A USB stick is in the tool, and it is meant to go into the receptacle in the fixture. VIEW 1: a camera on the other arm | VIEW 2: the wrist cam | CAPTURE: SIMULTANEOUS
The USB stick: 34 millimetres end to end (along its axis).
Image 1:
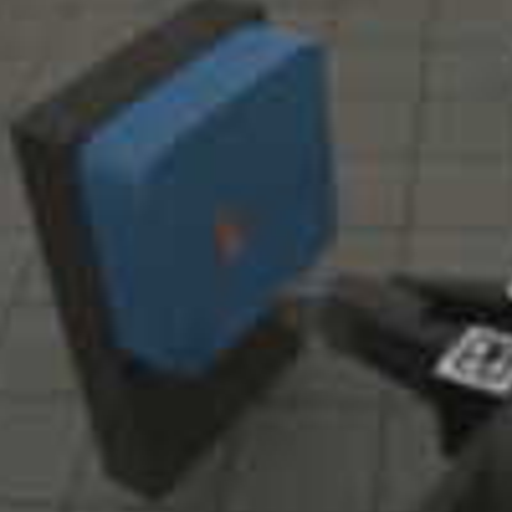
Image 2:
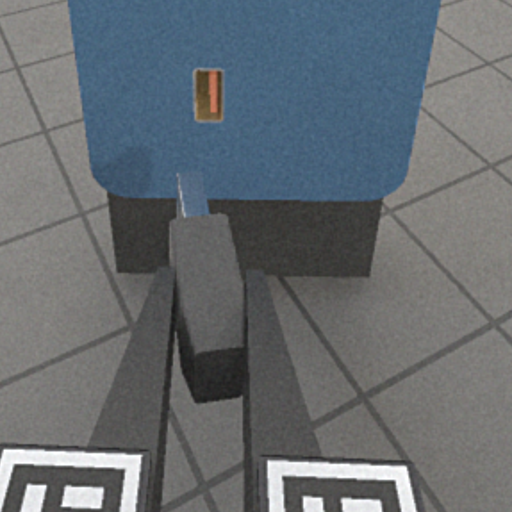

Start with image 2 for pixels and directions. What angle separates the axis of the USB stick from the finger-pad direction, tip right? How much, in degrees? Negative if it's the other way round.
-10

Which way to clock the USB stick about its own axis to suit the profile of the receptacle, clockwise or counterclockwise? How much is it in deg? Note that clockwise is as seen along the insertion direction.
counterclockwise, 2°

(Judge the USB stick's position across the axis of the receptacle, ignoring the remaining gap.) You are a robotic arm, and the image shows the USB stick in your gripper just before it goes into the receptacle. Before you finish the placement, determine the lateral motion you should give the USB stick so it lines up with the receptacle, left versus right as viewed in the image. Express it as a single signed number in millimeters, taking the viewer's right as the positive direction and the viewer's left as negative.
+3 mm

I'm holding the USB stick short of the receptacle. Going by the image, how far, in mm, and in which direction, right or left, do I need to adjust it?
3 mm, right

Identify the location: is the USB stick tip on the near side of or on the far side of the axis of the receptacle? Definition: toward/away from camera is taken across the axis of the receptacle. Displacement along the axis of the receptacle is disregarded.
far side

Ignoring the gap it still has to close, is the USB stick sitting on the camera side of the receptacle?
No

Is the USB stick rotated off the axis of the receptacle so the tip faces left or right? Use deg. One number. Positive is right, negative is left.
-10

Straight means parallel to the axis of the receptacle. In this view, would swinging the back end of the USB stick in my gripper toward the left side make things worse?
No

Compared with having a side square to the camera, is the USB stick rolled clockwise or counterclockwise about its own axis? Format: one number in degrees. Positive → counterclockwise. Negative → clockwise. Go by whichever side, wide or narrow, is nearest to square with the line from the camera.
-7
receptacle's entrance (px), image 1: [231, 236]
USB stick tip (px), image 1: [284, 300]
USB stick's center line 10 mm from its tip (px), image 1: [323, 309]
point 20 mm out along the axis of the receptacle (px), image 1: [300, 262]
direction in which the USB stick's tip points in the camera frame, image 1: [-0.94, -0.21, 0.27]
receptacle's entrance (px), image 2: [208, 95]
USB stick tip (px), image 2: [188, 195]
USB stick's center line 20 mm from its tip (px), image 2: [204, 288]
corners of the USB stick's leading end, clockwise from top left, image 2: [176, 172], [201, 170], [200, 216], [176, 219]
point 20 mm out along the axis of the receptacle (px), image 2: [205, 169]
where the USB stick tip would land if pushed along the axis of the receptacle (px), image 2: [193, 134]
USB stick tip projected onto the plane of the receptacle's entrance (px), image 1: [228, 278]

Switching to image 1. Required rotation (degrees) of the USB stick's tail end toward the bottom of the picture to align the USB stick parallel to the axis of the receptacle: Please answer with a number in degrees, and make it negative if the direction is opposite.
8

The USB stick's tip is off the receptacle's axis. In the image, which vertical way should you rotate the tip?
Up
